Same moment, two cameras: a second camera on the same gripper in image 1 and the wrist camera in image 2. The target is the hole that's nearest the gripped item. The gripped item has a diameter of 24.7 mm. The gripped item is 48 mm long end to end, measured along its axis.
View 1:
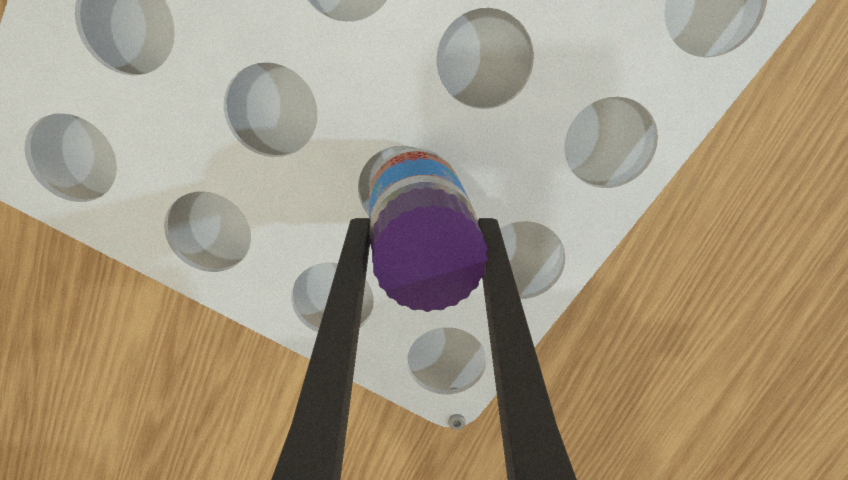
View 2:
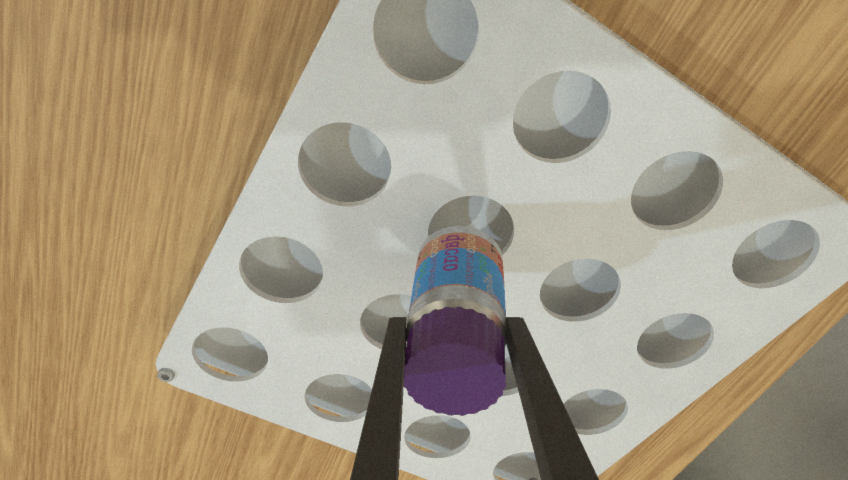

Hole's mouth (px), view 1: x=402, y=189
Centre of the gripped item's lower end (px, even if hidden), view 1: x=414, y=190
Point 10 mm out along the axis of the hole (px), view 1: x=400, y=200
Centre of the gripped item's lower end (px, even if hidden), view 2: x=460, y=257
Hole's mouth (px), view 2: x=471, y=233
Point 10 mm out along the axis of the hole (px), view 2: x=473, y=252
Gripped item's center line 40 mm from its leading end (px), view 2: x=455, y=356
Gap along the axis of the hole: 9.1 mm
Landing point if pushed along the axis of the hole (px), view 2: x=458, y=240
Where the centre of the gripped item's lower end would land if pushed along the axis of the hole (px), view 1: x=415, y=181

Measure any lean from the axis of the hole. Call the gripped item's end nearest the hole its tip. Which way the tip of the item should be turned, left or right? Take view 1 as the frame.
It should be turned to the right.

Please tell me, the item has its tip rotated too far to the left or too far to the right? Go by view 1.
Too far to the left.

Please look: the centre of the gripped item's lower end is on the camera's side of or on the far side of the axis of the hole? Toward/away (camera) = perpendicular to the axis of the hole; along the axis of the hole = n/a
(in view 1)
Camera's side

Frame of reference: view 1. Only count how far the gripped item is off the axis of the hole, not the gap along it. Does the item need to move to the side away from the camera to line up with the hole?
Yes

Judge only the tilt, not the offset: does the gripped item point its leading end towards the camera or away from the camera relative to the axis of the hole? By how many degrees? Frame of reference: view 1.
Away, 0.7 degrees
